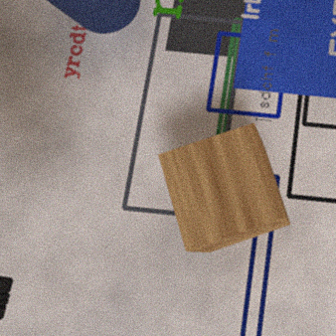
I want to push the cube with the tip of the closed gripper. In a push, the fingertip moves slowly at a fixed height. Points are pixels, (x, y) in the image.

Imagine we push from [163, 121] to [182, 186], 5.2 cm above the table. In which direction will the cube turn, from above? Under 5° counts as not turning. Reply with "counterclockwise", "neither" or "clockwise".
counterclockwise
